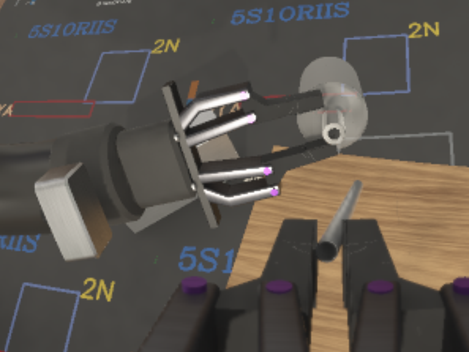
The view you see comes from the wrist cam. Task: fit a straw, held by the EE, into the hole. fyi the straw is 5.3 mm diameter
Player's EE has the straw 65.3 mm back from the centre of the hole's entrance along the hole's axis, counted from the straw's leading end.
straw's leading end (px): (357, 185)
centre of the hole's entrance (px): (333, 134)
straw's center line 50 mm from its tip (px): (352, 197)
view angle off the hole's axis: 18.6 degrees
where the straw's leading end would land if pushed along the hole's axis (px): (350, 140)
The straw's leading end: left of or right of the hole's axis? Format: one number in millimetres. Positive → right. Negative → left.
8.9
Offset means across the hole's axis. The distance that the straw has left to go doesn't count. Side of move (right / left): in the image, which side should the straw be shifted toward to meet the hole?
Left
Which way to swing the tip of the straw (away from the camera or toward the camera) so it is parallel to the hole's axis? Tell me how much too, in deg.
toward, 18.6 degrees
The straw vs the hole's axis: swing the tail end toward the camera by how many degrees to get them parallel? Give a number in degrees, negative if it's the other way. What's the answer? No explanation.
-18.6
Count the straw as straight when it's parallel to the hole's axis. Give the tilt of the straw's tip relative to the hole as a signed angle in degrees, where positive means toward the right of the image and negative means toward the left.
+4.2°
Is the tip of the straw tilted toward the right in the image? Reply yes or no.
yes
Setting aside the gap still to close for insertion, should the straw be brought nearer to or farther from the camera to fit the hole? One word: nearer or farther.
nearer
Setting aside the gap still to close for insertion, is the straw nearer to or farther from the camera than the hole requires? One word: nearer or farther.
farther
